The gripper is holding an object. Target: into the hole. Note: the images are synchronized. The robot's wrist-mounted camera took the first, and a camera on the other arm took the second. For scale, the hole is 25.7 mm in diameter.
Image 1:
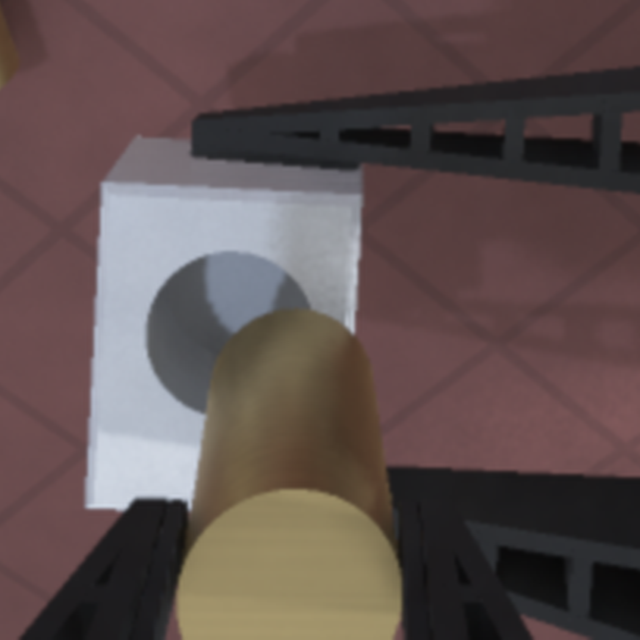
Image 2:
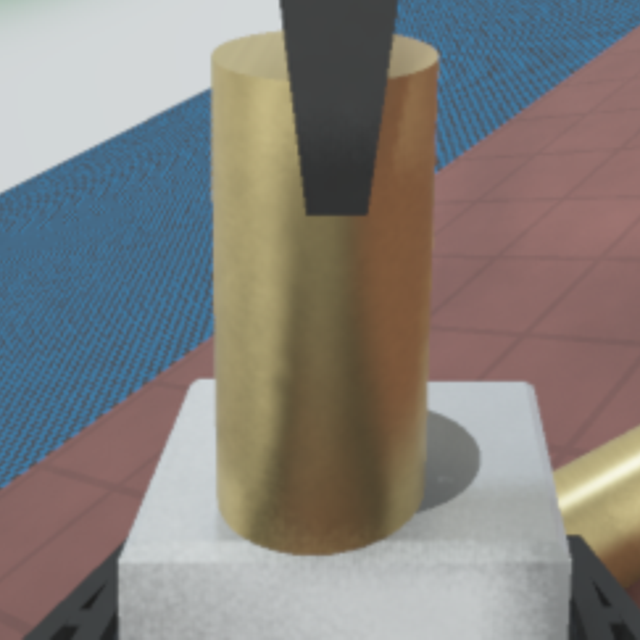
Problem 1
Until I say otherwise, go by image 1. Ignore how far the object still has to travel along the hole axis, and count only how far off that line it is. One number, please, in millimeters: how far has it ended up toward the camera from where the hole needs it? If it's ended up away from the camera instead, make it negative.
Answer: -5.6 mm

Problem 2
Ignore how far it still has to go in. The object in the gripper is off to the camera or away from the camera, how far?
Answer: Away from the camera, 5.6 mm.

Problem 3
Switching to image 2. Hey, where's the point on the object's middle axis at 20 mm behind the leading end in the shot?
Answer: (323, 329)

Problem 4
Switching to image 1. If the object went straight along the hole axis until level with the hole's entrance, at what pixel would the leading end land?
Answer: (293, 382)

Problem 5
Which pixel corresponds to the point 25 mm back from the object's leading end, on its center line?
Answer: (291, 471)

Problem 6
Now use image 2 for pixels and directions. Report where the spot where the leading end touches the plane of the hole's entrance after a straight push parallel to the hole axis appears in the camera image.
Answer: (321, 501)

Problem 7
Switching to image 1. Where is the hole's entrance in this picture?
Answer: (230, 334)

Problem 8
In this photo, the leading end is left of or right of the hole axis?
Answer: right

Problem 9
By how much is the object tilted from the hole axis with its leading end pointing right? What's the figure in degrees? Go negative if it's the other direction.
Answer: -3

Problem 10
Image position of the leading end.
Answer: (292, 388)

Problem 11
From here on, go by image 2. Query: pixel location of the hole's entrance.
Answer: (381, 455)

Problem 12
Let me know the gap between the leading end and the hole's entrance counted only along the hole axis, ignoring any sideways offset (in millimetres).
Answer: 2.3

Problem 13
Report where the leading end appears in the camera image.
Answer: (322, 484)

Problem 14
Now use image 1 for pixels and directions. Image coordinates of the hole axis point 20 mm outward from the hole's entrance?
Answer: (216, 392)

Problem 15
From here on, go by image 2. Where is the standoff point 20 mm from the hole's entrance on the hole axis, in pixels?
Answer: (385, 308)
